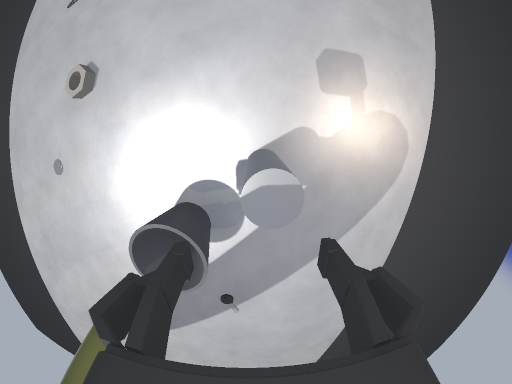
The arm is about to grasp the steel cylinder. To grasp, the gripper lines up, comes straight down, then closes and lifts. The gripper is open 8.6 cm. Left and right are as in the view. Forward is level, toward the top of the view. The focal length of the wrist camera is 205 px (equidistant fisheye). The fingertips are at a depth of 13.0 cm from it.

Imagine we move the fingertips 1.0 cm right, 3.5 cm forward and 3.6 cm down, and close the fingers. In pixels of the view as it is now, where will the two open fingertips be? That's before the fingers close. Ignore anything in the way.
[211, 190] and [323, 187]

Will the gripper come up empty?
No

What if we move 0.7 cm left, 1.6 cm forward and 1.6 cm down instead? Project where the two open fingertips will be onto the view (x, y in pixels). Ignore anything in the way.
[184, 222] and [305, 220]

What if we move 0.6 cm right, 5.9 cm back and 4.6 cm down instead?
[218, 276] and [303, 273]
